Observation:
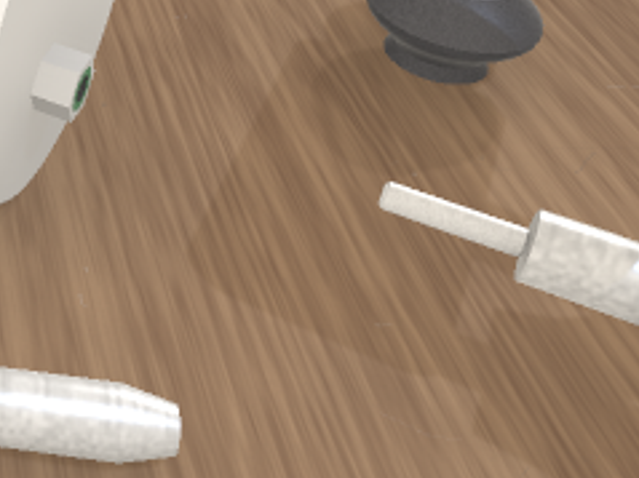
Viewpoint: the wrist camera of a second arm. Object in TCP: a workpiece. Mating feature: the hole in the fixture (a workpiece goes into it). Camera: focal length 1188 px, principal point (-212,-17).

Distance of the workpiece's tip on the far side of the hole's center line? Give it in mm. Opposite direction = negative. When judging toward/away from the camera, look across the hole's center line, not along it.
0.0

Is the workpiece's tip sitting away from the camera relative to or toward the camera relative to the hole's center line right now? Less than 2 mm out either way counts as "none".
none

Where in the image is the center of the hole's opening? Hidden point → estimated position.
(81,89)

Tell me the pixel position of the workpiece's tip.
(381,193)

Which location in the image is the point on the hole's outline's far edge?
(85,90)

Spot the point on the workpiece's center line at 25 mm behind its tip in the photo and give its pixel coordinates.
(588,266)

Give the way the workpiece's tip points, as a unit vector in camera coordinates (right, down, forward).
[-0.84, -0.29, 0.45]

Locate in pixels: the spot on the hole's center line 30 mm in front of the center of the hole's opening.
(281,158)

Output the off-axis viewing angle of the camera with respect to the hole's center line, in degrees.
77.9°

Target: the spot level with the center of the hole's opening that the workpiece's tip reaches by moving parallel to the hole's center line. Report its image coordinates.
(81,89)

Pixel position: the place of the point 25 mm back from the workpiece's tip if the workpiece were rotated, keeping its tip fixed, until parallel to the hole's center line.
(588,265)

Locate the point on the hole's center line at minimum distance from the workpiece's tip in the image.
(381,193)
